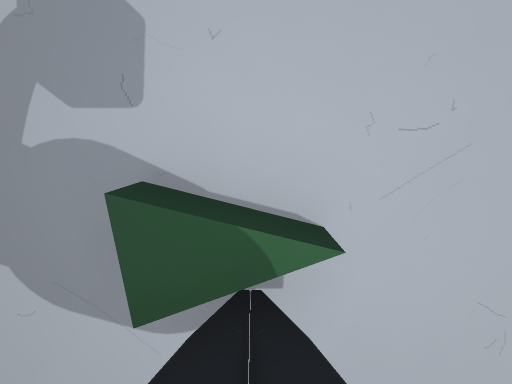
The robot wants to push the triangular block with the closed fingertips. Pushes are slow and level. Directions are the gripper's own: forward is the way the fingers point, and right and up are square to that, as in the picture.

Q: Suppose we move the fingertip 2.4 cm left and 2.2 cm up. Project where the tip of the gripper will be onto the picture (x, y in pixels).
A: (198, 256)

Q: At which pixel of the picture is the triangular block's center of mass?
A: (203, 245)

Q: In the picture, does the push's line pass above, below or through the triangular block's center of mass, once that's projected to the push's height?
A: Below it

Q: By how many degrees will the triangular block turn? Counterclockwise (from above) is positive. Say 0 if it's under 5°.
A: -23
